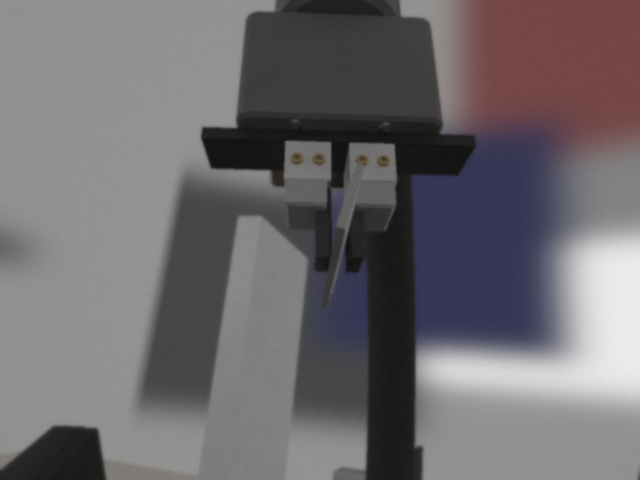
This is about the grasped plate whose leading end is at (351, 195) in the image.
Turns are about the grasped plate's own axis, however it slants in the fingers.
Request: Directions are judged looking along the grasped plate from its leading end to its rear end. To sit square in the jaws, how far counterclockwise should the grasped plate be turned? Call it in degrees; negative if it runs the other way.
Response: 16.1
